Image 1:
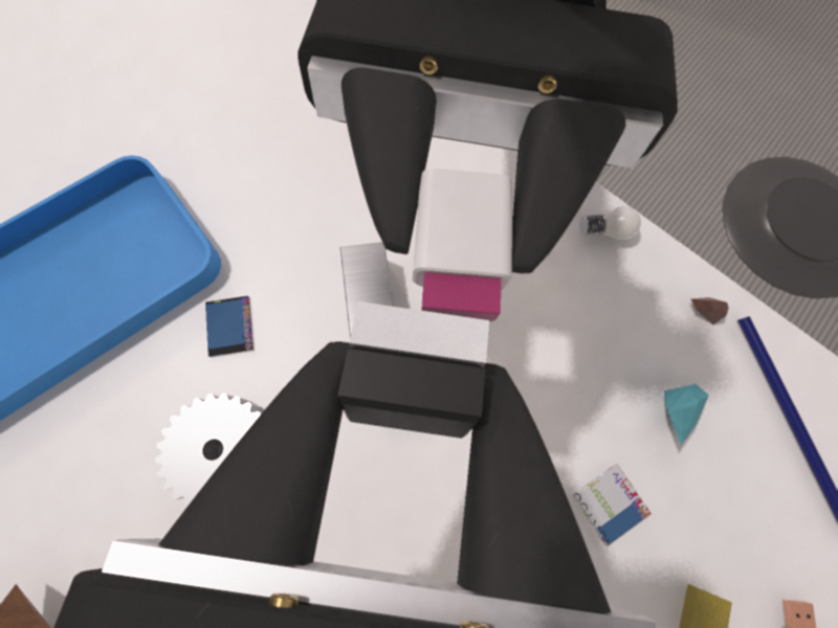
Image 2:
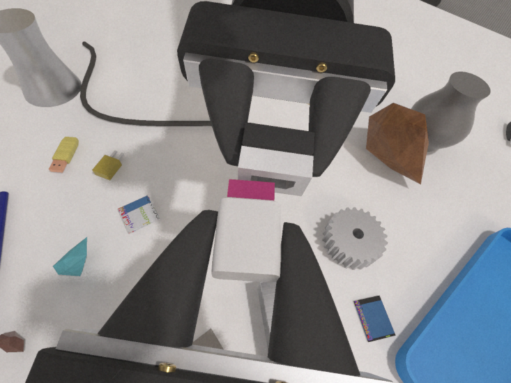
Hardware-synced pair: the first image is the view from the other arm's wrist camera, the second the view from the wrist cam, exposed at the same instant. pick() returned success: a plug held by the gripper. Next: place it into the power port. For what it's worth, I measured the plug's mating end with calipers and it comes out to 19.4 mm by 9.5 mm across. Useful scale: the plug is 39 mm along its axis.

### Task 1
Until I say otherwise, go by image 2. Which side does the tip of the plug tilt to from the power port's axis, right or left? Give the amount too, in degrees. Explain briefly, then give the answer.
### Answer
Tip at (251, 186)
30 mm back along its center line: (246, 253)
If it were straight, that would be at (241, 255)
The difference has a component of 5.6 px right
At about 2.57 px/mm, that's 5.6 / 2.57 = 2.2 mm
Its tail end leans asin(2.2 / 30) = 4° that way, so its tip points left
Answer: 4° left
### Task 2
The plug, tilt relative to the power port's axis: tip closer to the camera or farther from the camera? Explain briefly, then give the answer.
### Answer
If it were straight, the plug would be seen about 66° from end-on
It's seen about 60° from end-on
Its tail end leans 66 - 60 = 6° closer to the camera, so its tip points farther from the camera
Answer: Farther
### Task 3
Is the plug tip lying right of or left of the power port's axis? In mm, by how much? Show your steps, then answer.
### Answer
Tip at (251, 186), power port at (272, 183)
Gap along the axis ≈ 3.9 mm
Pushed straight in, it lands at (252, 178)
Its miss has a component of 20.3 px left
Scale that way ≈ 2.25 px/mm
Offset = 20.3 / 2.25 = 9.0 mm
Answer: 9.0 mm left
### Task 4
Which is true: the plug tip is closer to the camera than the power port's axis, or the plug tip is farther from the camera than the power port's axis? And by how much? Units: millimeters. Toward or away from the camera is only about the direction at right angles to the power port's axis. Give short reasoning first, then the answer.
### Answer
Image 2: tip at (251, 186), power port at (272, 183)
Image 1: tip at (458, 316), power port at (421, 328)
Let g be the gap along the axis, d the offset away from image 2's camera, and s the offset to the right in image 2
s ≈ -9.0 mm
In image 2 it looks 2.4 mm out along the axis: 0.91 g + 0.42 d + 0.02 s = 2.4
In image 1 it looks 4.4 mm out along the axis: 0.92 g - 0.39 d + 0.01 s = 4.4
Solving: g = 3.9 mm, d = -2.3 mm
Answer: 2.3 mm closer
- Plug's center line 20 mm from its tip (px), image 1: (462, 245)
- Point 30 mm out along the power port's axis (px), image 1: (435, 231)
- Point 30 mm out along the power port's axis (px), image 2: (264, 249)
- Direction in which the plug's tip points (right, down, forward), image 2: [0.05, -0.86, 0.51]
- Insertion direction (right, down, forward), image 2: [0.12, -0.91, 0.40]
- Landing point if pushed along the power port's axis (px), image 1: (457, 330)
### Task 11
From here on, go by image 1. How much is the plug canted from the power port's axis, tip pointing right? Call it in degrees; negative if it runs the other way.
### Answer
4
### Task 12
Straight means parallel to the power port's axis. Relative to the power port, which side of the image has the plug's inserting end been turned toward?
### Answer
Right
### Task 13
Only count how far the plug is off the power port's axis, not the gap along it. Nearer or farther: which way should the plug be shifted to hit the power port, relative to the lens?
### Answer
Farther
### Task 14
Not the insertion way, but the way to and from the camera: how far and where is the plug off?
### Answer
1.7 mm too close to the camera
